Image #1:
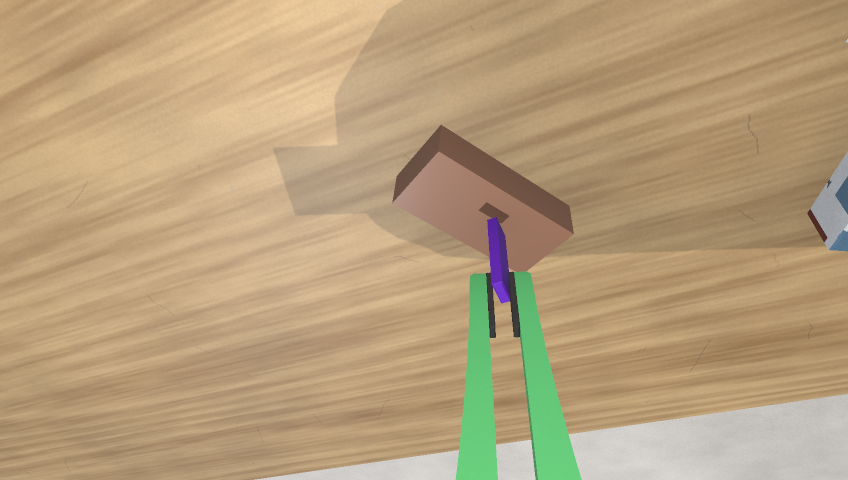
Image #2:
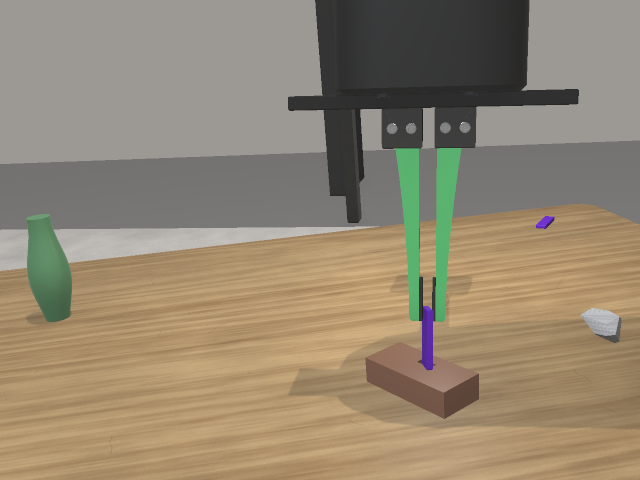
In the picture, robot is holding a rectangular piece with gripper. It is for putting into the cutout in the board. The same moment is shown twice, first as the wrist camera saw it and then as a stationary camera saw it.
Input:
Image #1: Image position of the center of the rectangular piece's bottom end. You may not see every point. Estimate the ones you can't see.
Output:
[496, 227]
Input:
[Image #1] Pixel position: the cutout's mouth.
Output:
[494, 213]
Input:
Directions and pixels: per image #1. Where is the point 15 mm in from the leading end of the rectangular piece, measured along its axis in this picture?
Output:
[499, 260]
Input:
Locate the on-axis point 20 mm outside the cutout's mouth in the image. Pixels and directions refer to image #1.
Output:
[495, 263]
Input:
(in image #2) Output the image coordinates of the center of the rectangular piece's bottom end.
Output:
[427, 367]
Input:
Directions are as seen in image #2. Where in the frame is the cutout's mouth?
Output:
[426, 363]
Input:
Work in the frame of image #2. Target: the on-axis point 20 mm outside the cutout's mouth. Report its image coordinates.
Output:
[425, 323]
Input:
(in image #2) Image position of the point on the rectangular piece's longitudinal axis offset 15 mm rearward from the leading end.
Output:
[427, 336]
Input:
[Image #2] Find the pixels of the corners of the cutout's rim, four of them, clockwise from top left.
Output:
[416, 361], [422, 358], [436, 364], [430, 367]
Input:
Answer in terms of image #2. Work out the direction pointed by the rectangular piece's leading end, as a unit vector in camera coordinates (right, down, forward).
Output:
[0.02, 0.98, 0.20]
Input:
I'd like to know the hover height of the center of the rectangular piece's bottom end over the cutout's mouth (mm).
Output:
0.5
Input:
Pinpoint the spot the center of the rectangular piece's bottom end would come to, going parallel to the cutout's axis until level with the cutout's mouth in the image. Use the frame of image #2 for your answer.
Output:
[427, 368]
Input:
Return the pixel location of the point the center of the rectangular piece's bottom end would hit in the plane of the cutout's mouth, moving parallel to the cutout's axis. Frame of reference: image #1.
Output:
[496, 225]
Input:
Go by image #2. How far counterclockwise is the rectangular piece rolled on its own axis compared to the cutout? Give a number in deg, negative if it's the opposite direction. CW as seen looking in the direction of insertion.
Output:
-31
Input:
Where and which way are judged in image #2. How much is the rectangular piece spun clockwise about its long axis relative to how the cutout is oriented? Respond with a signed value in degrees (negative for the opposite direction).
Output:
31
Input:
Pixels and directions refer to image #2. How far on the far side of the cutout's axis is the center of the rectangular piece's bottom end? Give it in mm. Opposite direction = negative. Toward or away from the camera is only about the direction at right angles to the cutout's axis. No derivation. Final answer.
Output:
-5.1
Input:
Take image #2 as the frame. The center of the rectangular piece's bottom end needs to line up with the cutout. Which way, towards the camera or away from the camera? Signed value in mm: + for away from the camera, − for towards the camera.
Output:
5.1
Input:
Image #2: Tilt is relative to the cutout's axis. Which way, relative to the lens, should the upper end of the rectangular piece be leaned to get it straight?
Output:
Toward the lens
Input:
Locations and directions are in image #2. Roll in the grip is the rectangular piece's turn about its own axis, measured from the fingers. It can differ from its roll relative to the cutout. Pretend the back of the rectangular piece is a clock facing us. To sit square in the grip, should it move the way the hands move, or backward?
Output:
It should move the way the hands move, 19°.
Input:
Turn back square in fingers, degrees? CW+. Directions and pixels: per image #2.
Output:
+19°
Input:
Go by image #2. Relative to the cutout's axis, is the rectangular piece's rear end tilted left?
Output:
No
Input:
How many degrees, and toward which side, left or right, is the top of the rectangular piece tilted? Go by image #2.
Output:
2 degrees, right
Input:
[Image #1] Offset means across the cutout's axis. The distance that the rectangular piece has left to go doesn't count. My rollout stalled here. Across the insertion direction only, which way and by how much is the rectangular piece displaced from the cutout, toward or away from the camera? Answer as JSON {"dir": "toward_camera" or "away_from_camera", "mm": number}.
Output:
{"dir": "away_from_camera", "mm": 5.1}
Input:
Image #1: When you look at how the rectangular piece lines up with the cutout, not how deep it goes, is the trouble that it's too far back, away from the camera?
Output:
Yes
